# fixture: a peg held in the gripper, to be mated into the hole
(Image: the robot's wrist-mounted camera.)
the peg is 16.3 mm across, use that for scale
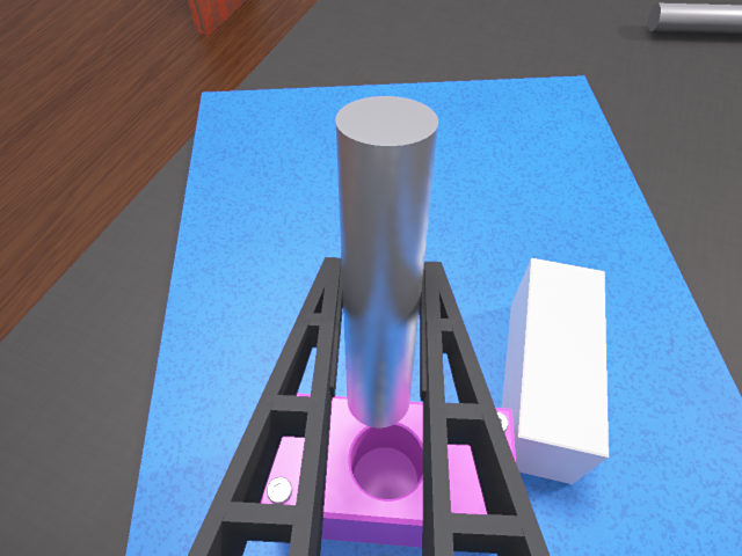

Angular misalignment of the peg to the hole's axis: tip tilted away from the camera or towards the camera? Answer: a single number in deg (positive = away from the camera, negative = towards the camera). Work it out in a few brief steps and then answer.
If it were straight, the peg would be seen about 21° from end-on
It's seen about 33° from end-on
Its tail end leans 33 - 21 = 12° away from the camera, so its tip points towards the camera
So: -12
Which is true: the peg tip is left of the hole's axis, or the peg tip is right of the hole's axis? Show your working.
Tip at [378, 399], hole at [387, 459]
Gap along the axis ≈ 21.0 mm
Pushed straight in, it lands at [377, 425]
Its miss has a component of 12.4 px left
Scale that way ≈ 3.49 px/mm
Offset = 12.4 / 3.49 = 3.6 mm
So: left
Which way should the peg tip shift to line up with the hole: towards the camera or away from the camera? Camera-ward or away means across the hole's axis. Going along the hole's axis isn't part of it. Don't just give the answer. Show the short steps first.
Tip at [378, 399], hole at [387, 459]
Gap along the axis ≈ 21.0 mm
Pushed straight in, it lands at [377, 425]
Its miss has a component of 32.7 px away from the camera
Scale that way ≈ 3.52 px/mm
Offset = 32.7 / 3.52 = 9.3 mm
So: towards
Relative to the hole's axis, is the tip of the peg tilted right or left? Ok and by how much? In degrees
1° right
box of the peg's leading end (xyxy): [347, 373, 409, 427]
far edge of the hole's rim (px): [389, 422]
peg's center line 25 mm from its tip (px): [380, 338]
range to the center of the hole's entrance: 16.1 cm
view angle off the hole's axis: 15°
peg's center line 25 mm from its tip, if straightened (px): [380, 358]
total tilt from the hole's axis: 12°
